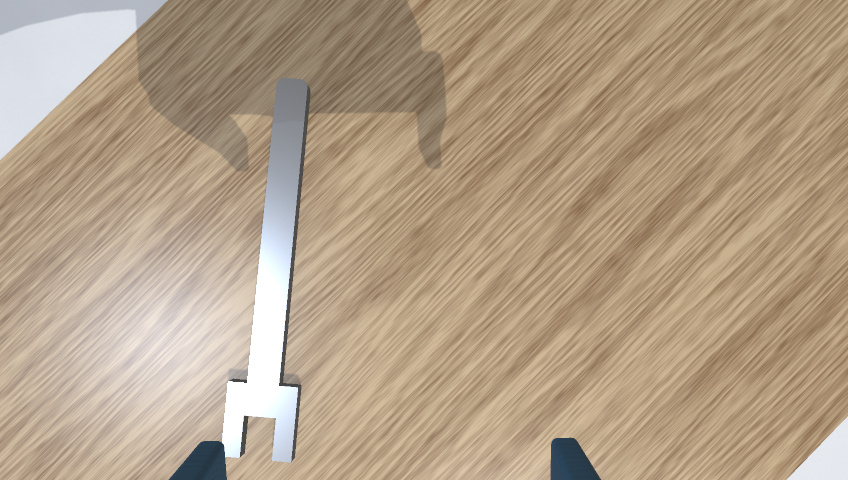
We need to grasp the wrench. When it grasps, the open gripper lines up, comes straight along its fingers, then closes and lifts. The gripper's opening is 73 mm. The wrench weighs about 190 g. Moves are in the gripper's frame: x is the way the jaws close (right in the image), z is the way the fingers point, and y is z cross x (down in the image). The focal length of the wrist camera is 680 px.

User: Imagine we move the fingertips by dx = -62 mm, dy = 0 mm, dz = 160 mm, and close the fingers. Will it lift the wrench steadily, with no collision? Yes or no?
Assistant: Yes

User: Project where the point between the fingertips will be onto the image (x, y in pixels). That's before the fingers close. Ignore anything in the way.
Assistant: (273, 283)

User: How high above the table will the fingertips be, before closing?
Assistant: 8 mm

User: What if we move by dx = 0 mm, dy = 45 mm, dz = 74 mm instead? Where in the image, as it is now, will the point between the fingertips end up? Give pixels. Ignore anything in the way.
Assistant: (403, 472)
